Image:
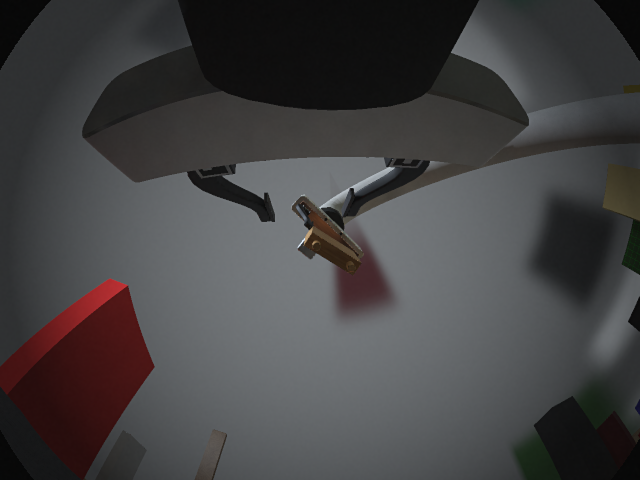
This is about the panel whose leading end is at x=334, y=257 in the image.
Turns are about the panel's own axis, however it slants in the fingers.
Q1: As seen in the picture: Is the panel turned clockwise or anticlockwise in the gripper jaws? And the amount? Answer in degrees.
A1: Anticlockwise, 11 degrees

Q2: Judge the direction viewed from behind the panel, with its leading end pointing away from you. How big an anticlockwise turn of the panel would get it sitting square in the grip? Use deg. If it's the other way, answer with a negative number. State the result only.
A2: 11
